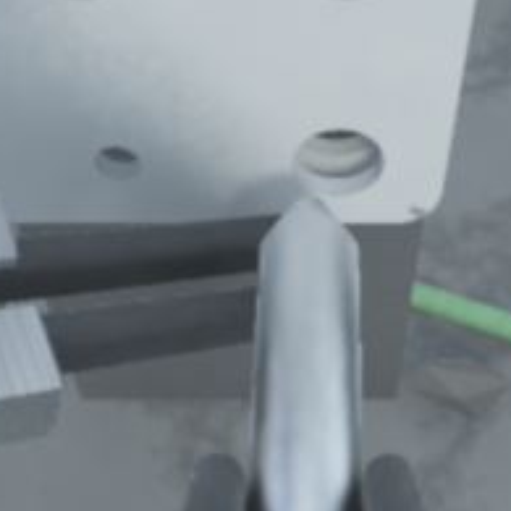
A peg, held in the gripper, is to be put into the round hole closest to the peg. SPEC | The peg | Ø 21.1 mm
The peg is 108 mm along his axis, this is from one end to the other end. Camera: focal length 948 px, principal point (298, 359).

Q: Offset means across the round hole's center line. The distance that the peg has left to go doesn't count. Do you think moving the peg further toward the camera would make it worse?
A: Yes
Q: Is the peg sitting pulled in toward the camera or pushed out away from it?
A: Pulled in toward the camera, 5.9 mm.
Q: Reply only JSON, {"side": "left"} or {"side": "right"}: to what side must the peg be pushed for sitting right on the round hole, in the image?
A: {"side": "right"}
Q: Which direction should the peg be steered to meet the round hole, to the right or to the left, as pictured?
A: It should be steered to the right.
